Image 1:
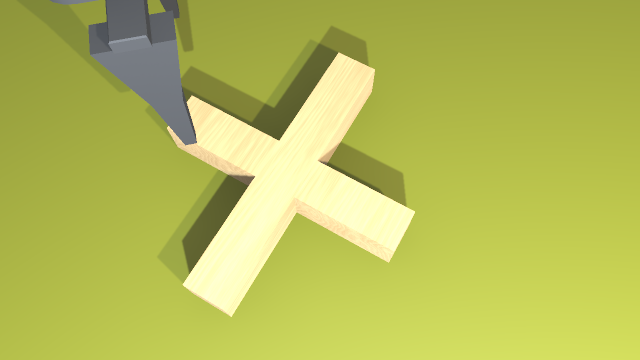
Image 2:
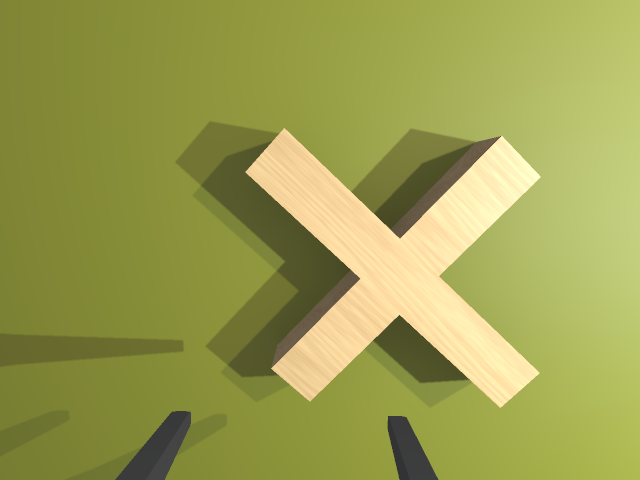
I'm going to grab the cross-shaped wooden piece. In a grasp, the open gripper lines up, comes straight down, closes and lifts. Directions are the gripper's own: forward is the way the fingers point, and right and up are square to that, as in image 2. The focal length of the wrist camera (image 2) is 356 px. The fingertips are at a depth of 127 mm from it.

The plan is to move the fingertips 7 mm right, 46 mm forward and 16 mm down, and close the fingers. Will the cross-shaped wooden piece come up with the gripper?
No

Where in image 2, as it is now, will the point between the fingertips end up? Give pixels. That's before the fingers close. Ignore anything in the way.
(311, 386)

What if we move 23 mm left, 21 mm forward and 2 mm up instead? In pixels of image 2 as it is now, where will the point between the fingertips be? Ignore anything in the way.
(238, 380)

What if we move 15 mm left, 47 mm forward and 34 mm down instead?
(266, 417)

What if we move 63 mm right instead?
(467, 423)

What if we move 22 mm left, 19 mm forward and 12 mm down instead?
(240, 412)

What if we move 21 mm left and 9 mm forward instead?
(236, 402)

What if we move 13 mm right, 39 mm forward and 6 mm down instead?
(323, 377)
